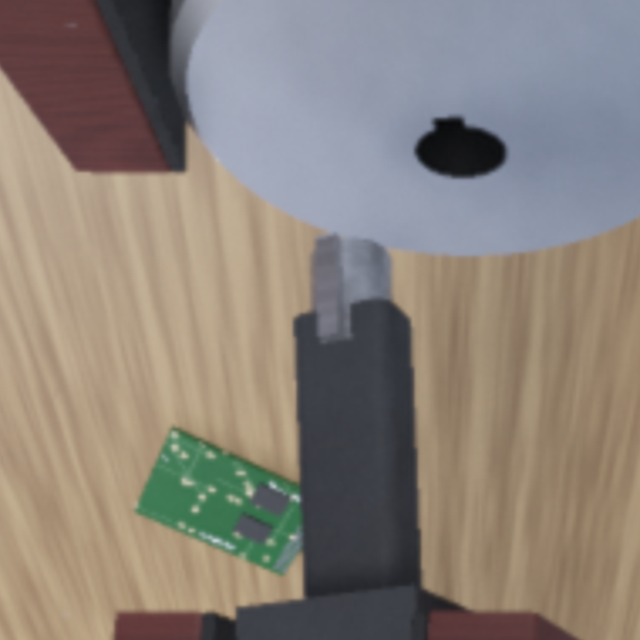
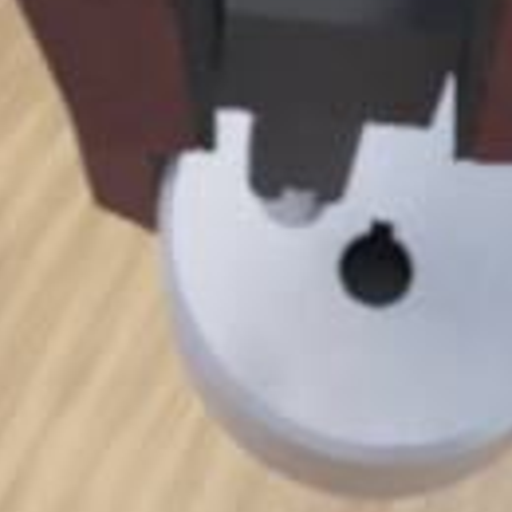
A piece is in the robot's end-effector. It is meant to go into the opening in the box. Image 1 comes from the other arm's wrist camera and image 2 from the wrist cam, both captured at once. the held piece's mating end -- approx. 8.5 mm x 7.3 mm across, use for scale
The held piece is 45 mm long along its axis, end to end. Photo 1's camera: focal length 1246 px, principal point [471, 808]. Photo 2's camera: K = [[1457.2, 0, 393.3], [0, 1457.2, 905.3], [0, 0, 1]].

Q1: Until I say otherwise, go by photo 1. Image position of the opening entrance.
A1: [461, 152]
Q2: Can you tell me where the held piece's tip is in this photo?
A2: [350, 257]
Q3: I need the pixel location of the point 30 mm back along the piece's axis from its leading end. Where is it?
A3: [363, 595]
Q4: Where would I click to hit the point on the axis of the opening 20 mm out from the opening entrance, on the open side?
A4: [455, 375]
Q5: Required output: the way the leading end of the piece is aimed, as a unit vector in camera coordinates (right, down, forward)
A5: [-0.04, -1.00, 0.03]
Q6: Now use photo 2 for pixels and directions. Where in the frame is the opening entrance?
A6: [376, 269]
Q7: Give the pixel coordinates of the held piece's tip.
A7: [292, 192]
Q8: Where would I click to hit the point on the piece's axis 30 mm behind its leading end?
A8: [325, 26]
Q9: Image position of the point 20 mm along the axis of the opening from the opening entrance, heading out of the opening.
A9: [395, 176]
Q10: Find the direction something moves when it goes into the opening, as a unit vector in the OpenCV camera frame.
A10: [-0.10, -0.01, 1.00]
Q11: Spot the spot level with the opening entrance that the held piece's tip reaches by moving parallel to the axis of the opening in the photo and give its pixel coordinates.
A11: [289, 235]
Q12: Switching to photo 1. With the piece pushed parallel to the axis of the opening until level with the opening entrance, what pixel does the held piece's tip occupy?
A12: [353, 152]
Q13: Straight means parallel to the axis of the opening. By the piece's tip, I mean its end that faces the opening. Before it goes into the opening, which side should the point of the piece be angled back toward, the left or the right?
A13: It should be angled back toward the right.
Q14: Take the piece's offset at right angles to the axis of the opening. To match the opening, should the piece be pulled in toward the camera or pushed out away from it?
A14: Pulled in
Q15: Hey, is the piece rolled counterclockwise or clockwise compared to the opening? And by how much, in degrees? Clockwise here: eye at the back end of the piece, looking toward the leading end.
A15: Counterclockwise, 8 degrees
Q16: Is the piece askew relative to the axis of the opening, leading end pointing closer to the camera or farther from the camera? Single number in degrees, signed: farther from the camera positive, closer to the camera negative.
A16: -1
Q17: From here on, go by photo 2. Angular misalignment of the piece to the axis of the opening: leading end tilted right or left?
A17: Left
